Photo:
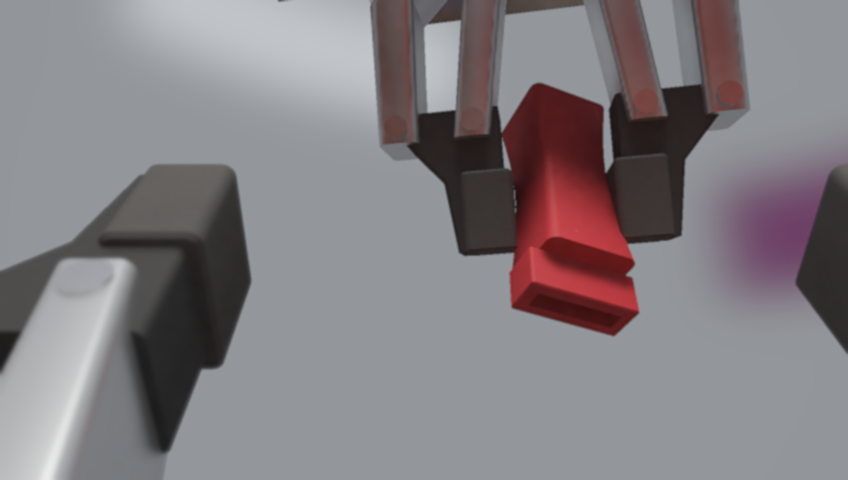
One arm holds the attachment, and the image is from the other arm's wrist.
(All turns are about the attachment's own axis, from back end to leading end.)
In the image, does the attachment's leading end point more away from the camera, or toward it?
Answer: Toward
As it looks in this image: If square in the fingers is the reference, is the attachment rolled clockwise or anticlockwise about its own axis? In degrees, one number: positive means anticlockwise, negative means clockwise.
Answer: -30.9
